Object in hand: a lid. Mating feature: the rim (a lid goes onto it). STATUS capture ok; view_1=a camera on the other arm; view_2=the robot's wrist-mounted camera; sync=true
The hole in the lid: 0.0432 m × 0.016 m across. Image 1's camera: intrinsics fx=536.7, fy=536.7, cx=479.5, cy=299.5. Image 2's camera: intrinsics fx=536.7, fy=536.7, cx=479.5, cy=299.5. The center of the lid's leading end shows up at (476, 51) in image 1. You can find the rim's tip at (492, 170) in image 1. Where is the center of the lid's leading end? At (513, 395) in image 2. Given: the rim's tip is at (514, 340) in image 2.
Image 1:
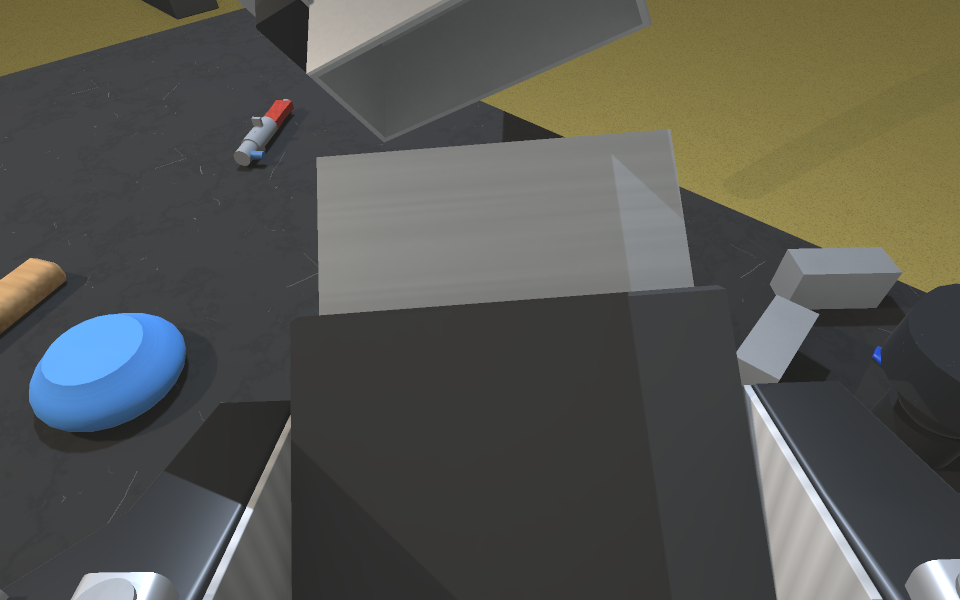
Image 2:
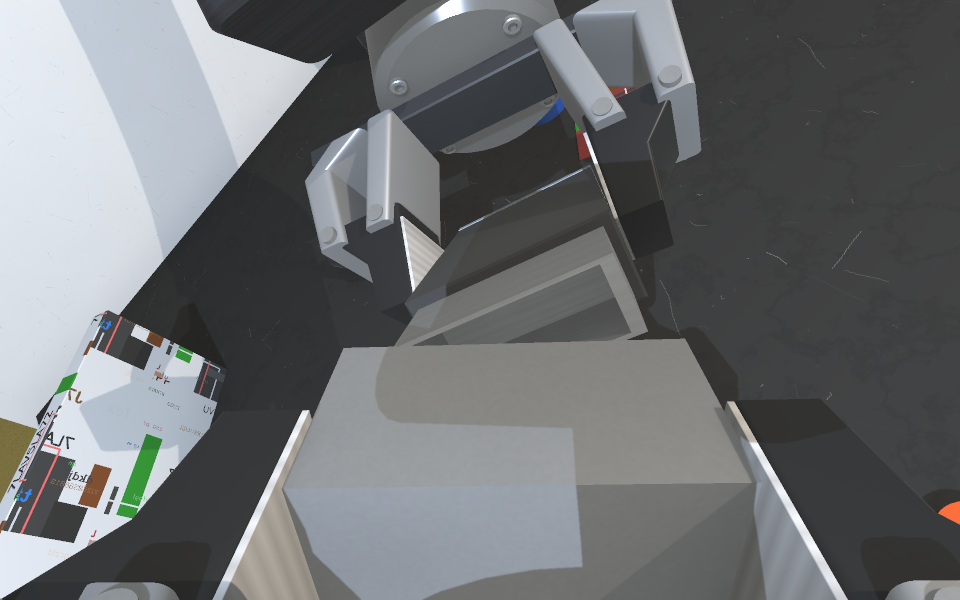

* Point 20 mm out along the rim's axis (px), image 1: (481, 36)
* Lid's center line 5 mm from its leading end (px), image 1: (473, 25)
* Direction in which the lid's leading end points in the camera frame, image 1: [0.08, 0.93, -0.37]
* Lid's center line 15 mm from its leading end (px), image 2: (515, 477)
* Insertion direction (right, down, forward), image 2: [0.14, -0.35, 0.93]
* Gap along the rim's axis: 18.2 mm
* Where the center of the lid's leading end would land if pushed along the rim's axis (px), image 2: (521, 341)
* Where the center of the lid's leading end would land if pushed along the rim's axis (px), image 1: (485, 172)
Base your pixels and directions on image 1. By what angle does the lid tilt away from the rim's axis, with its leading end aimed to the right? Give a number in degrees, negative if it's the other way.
1
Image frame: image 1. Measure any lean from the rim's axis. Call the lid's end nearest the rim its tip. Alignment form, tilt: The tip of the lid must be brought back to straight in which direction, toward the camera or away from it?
The tip must be brought back 11° away from the camera.
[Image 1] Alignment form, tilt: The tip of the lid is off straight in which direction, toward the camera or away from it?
The tip is off straight by 11° toward the camera.
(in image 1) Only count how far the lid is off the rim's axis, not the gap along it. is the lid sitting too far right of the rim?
no
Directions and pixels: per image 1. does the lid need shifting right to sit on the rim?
yes
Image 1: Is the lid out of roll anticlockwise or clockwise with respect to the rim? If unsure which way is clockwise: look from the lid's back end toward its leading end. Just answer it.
Clockwise
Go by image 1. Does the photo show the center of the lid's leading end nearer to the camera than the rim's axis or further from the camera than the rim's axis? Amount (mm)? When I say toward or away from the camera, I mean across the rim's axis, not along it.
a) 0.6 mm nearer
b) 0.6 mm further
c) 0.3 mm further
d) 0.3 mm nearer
b
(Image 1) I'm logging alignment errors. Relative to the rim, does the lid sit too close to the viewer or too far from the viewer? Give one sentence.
It sits too far from the viewer.
